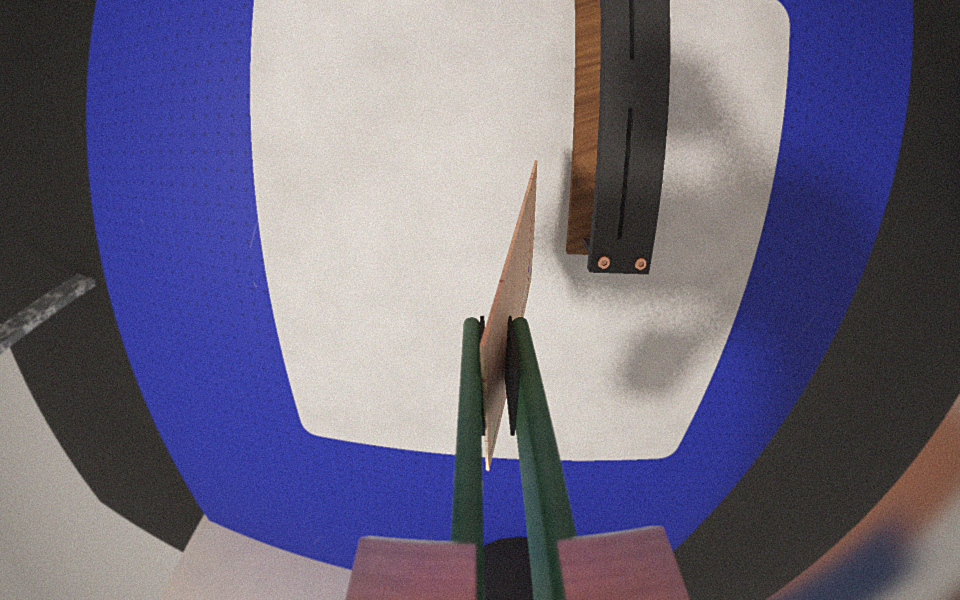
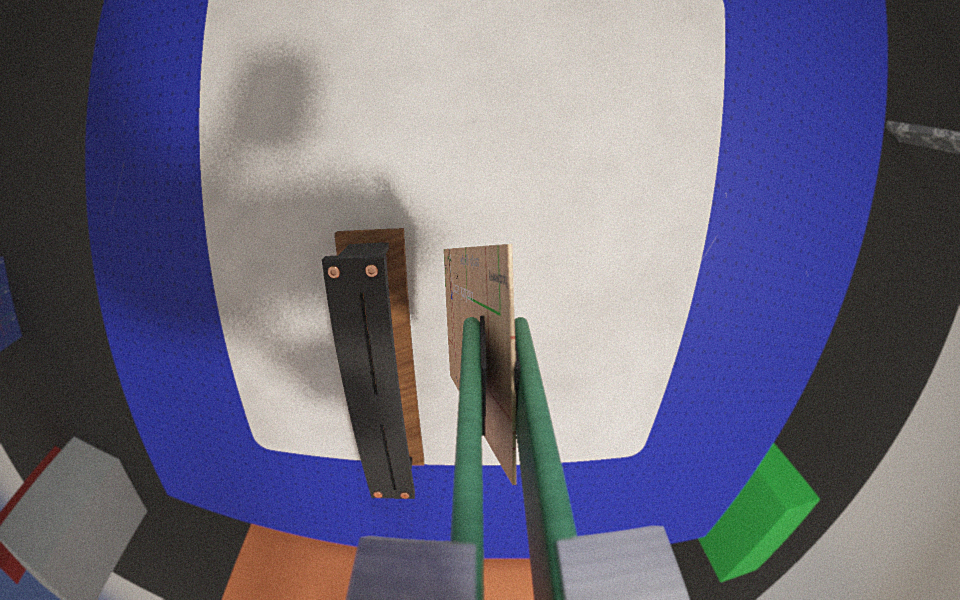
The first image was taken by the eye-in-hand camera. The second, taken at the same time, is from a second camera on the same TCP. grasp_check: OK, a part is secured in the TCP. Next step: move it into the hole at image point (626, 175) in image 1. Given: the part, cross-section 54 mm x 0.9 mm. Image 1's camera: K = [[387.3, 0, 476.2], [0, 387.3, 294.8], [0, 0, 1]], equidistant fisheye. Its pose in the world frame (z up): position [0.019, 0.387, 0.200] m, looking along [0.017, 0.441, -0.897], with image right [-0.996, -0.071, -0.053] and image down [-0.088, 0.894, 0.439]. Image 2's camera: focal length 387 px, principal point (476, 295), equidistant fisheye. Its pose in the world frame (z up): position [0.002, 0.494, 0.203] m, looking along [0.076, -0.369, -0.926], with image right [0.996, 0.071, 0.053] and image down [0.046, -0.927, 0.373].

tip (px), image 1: (533, 225)
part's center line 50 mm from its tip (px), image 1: (512, 314)
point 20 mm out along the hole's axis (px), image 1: (643, 183)
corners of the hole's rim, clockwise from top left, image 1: (628, 109), (632, 109), (621, 237), (617, 237)
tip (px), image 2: (447, 313)
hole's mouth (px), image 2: (368, 347)
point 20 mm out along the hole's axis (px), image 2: (359, 370)
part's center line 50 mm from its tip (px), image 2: (474, 339)
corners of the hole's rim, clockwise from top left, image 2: (359, 294), (363, 294), (377, 394), (374, 393)
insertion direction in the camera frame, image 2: [-0.05, -0.37, 0.93]
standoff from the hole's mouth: 9 mm
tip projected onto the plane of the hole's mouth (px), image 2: (447, 305)
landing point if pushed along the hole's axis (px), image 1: (531, 219)

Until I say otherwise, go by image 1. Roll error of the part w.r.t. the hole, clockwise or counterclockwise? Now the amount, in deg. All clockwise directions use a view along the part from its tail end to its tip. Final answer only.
clockwise, 0.1 degrees

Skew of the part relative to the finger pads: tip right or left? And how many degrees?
right, 13.3 degrees

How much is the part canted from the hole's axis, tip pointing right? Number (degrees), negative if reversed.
10.3

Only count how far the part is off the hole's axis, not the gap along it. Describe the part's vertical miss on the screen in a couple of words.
Too far down

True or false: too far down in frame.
True

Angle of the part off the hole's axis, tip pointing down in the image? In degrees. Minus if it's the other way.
-15.3

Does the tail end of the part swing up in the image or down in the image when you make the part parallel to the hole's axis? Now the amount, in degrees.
up, 15.3 degrees

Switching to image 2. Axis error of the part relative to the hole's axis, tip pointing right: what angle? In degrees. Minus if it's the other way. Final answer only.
-5.5
